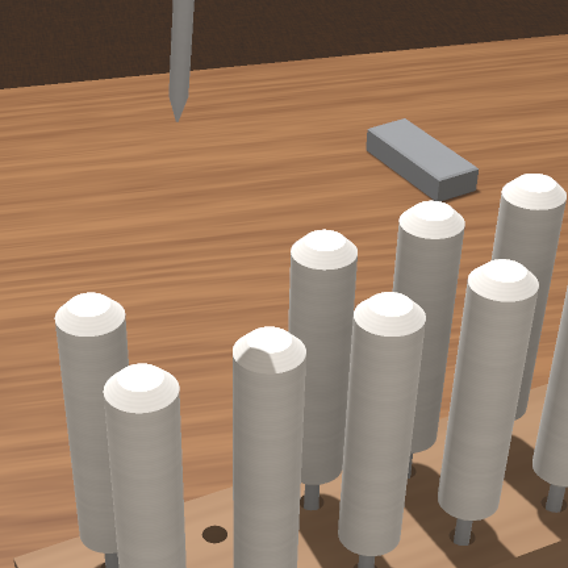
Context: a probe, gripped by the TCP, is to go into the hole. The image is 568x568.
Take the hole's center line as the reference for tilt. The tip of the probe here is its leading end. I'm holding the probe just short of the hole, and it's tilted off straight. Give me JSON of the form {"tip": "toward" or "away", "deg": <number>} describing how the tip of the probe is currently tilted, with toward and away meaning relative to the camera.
{"tip": "away", "deg": 8}

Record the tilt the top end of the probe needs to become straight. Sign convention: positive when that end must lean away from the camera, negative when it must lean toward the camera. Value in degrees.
8°

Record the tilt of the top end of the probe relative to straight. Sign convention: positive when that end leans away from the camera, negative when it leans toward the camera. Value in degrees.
-8°

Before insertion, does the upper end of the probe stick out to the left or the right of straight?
right

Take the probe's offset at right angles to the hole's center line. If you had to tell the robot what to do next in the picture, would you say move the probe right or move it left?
I'd say move it right.

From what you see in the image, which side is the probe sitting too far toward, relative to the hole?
The left

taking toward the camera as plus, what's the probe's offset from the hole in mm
+1 mm
